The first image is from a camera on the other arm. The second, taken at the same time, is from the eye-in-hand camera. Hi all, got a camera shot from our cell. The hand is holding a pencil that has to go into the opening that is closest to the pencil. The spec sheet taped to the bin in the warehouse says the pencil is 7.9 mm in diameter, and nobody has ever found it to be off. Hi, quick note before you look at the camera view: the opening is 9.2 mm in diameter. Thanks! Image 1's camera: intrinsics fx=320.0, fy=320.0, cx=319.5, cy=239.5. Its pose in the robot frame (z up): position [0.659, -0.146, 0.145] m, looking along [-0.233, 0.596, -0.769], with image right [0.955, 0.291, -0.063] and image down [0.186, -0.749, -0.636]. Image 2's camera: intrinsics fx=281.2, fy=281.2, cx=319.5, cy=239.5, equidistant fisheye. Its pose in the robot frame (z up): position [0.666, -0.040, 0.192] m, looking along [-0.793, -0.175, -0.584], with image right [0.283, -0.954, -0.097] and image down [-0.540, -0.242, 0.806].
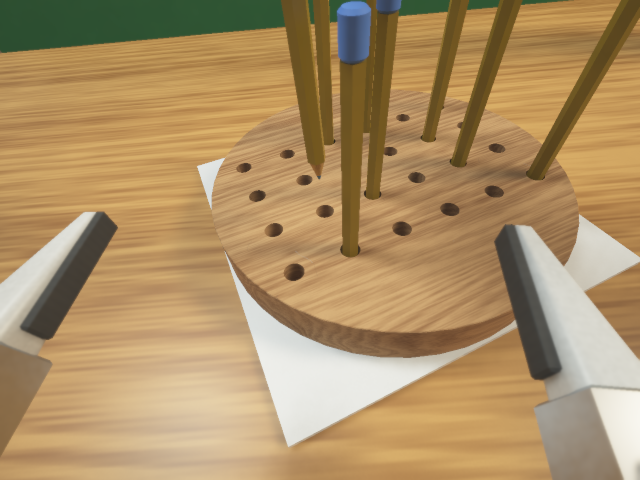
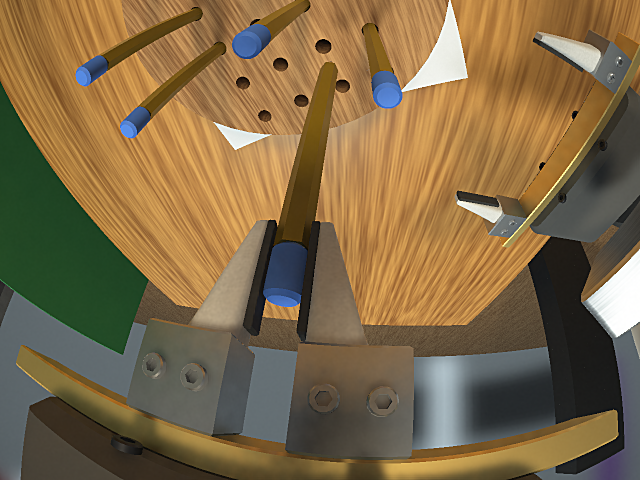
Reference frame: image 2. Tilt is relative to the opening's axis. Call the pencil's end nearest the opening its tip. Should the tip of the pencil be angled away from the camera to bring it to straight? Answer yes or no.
yes
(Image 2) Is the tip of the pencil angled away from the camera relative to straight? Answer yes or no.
no
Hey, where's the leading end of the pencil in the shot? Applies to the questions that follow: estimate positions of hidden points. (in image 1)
[319, 179]
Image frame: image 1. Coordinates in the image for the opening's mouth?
[325, 211]
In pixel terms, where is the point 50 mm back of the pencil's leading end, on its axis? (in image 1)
[301, 53]
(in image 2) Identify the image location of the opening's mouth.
[323, 46]
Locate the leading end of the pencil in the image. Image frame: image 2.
[331, 61]
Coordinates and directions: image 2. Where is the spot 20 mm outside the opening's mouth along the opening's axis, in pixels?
[319, 56]
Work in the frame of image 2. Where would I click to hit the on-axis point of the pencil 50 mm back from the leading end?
[319, 111]
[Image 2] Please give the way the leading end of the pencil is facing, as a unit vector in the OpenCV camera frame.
[0.11, -0.83, 0.55]
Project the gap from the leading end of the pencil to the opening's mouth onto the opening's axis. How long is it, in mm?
25.7 mm
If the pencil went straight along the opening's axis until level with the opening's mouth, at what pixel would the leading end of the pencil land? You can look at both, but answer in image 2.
[334, 48]
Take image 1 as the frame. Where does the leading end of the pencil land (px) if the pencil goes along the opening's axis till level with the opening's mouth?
[322, 219]
